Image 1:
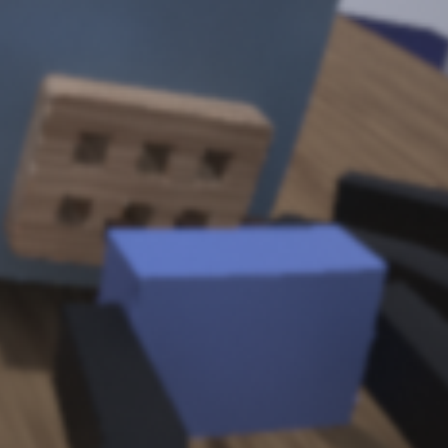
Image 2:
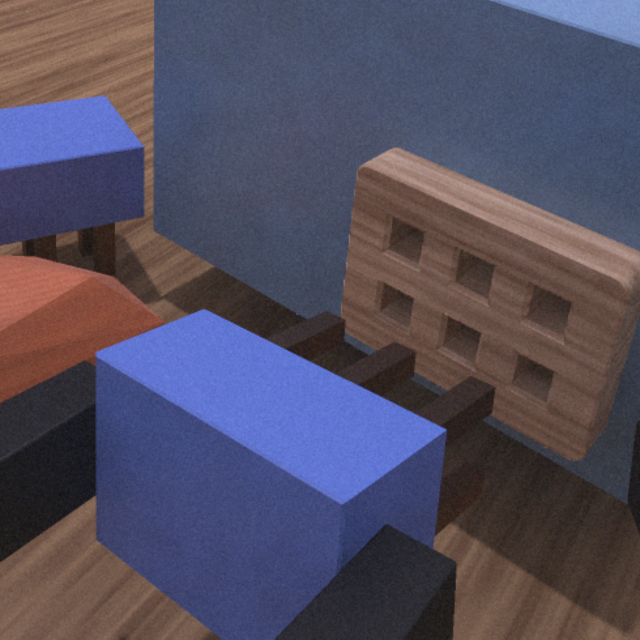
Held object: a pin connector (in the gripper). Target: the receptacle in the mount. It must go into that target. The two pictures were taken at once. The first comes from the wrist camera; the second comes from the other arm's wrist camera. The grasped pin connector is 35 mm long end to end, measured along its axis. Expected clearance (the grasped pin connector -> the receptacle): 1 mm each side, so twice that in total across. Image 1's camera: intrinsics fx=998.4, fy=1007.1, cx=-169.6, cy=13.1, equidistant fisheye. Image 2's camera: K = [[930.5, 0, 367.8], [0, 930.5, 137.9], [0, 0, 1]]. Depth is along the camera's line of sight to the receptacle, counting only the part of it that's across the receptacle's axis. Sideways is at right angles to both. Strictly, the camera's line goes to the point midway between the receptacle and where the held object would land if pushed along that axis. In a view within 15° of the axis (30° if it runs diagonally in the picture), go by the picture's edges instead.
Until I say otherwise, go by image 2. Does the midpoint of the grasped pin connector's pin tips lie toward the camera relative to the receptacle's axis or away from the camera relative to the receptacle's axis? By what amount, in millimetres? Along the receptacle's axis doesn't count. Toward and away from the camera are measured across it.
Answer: away, 3 mm
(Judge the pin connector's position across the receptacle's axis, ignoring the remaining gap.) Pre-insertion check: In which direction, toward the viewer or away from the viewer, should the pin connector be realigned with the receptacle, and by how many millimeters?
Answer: Toward the viewer, 3 mm
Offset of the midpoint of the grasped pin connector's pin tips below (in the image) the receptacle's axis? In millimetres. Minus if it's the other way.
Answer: 3
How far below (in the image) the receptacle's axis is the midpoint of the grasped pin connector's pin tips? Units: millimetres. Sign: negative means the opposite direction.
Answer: 3
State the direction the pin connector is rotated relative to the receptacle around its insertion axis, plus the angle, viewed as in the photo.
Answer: counterclockwise, 8°
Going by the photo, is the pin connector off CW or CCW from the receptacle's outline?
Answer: It's off 8° CCW.
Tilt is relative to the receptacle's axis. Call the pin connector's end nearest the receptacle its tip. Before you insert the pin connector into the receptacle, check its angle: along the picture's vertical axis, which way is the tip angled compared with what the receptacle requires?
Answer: Down
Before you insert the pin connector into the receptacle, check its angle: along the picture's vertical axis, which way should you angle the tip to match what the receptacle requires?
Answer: Up
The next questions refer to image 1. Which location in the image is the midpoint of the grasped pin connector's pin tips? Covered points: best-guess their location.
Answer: (178, 261)
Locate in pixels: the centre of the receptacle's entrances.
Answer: (145, 190)
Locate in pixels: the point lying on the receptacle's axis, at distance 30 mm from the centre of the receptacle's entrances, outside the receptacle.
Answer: (203, 276)
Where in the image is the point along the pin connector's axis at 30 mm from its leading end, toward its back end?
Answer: (242, 341)
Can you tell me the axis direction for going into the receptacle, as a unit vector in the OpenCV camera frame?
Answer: [-0.02, -0.28, 0.96]
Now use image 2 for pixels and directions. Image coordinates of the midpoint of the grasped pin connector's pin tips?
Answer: (399, 399)
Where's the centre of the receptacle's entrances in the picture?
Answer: (465, 310)
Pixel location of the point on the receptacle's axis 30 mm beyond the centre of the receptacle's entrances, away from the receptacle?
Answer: (338, 418)
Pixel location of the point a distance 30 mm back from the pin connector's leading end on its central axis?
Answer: (234, 503)
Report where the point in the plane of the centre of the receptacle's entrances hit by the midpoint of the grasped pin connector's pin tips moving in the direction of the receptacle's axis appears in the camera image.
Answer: (469, 336)
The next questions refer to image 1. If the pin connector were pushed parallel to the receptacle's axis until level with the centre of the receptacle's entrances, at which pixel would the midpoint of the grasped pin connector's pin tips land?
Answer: (146, 211)
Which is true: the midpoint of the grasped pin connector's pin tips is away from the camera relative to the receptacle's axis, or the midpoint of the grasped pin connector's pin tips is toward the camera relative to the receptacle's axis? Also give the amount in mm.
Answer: away, 4 mm
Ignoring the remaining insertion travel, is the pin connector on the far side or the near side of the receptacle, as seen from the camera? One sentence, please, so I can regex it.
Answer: It is on the far side.
